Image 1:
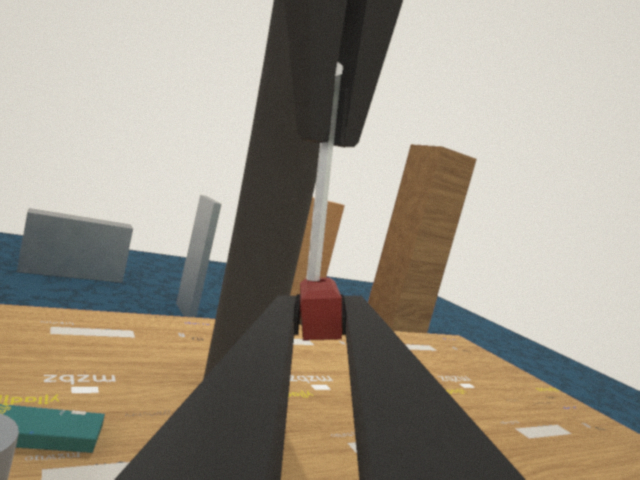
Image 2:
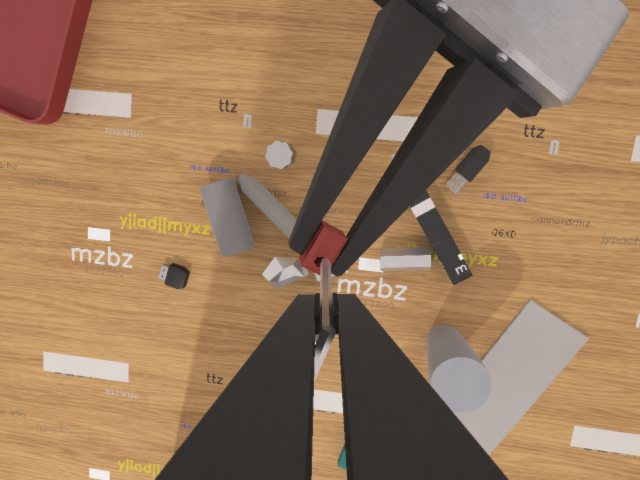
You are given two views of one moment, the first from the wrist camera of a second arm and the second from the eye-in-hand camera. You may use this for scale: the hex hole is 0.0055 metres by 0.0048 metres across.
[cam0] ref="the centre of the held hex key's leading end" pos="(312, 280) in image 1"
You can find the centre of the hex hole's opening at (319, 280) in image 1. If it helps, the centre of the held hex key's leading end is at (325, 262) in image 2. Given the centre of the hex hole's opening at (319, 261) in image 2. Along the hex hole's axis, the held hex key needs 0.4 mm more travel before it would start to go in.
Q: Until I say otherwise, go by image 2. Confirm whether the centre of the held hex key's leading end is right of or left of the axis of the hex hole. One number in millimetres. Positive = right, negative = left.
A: 2

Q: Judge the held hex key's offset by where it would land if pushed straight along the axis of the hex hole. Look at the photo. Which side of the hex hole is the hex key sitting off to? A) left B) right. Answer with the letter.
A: B

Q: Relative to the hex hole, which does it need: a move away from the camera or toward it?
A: toward

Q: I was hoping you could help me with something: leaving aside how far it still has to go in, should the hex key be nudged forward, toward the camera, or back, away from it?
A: forward

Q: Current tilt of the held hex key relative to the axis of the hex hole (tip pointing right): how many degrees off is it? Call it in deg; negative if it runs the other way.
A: 7

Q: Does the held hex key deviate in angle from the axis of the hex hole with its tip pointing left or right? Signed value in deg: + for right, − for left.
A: 7

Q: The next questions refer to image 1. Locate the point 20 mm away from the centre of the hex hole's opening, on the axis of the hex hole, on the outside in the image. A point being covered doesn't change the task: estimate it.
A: (318, 223)

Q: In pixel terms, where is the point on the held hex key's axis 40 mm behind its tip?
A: (324, 163)

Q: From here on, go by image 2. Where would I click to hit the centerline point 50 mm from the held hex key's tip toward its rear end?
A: (326, 308)

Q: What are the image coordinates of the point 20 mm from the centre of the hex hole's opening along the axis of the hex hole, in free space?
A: (325, 277)

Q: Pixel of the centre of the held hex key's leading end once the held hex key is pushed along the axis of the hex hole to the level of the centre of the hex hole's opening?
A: (325, 262)

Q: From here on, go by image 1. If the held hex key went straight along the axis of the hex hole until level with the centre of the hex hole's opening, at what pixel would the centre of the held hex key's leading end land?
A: (312, 281)
